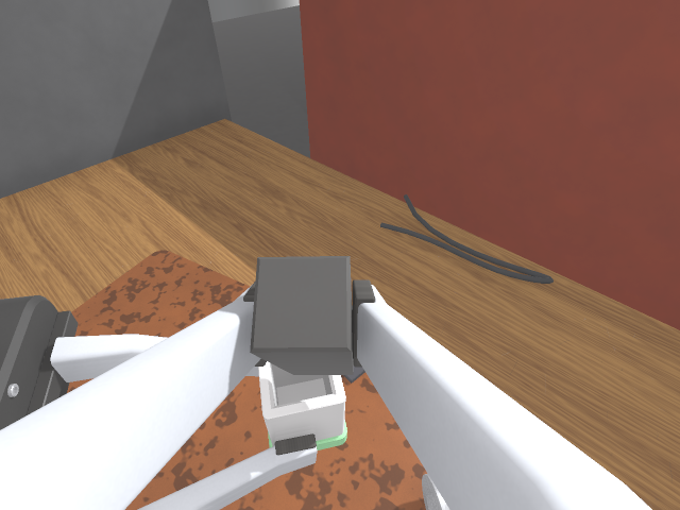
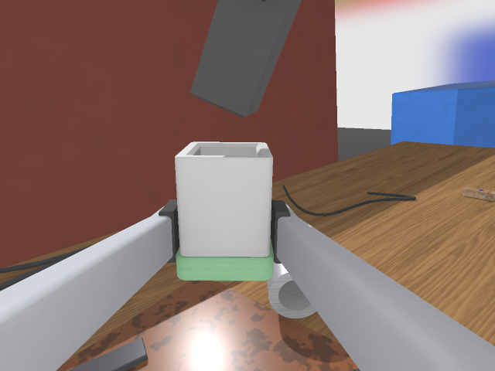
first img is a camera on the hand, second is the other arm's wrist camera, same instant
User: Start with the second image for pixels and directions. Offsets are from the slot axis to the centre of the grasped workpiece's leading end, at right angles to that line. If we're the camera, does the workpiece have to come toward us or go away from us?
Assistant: toward us

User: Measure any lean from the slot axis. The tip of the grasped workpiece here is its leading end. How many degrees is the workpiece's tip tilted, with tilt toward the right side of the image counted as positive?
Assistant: -20°

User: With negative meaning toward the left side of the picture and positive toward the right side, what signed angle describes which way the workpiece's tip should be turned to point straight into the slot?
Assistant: +20°

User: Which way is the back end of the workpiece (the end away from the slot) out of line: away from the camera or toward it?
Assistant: Toward it

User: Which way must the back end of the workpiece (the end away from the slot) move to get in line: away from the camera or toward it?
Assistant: Away from the camera

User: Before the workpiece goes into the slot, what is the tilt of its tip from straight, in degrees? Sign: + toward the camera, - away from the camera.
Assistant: -9°
